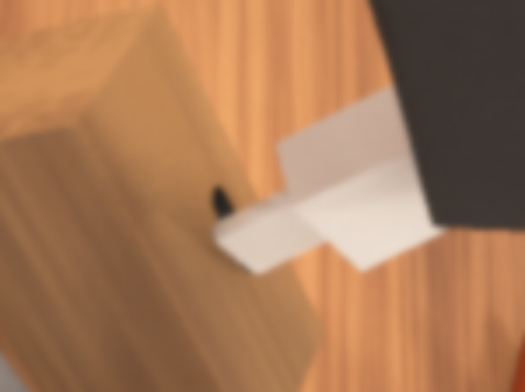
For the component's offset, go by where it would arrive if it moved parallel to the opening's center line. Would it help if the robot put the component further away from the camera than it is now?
Yes

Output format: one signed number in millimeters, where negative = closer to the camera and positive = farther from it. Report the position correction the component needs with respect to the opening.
3

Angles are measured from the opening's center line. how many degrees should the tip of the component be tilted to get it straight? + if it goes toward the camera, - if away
-9°

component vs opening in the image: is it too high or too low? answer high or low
low

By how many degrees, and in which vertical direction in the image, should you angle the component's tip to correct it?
16° up

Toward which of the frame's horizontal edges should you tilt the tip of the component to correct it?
Toward the top edge

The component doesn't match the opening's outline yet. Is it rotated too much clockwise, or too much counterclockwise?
It's rotated too much counterclockwise.

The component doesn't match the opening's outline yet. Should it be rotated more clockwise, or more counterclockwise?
It should be rotated more clockwise.
